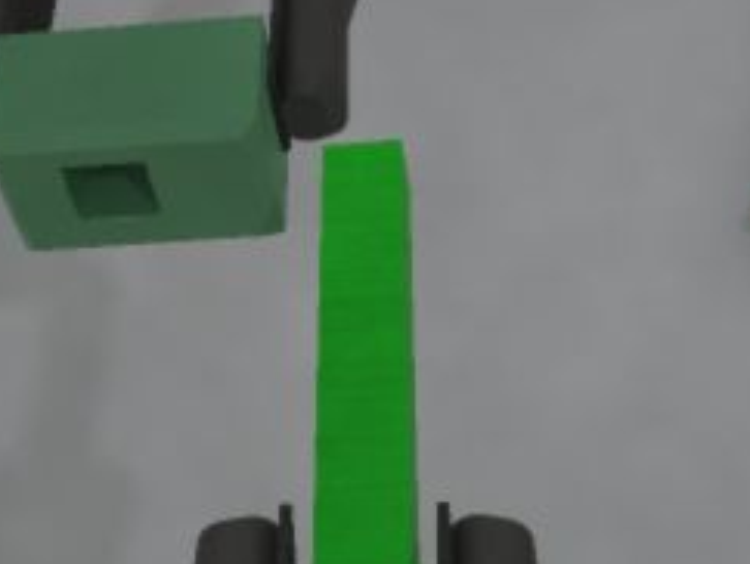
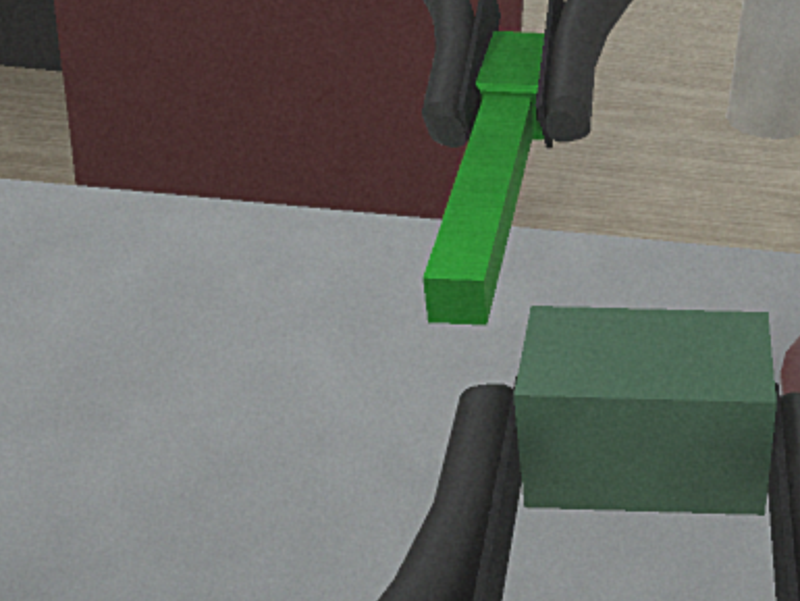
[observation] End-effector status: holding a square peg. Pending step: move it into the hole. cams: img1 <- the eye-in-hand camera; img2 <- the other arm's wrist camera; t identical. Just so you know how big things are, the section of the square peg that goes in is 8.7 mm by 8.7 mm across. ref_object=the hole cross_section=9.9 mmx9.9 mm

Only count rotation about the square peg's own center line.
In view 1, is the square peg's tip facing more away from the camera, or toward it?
Away
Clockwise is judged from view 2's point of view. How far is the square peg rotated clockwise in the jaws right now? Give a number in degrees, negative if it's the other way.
+6
